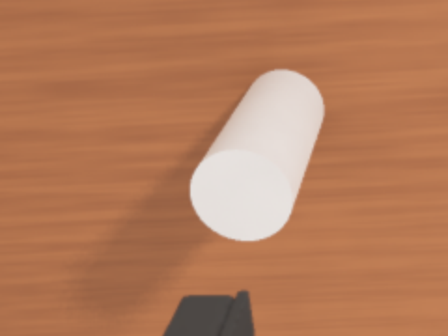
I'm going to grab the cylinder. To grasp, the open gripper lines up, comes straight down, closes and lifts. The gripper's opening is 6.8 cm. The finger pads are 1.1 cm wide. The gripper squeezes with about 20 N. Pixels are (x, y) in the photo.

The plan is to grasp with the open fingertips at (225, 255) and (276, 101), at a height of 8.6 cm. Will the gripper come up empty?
No
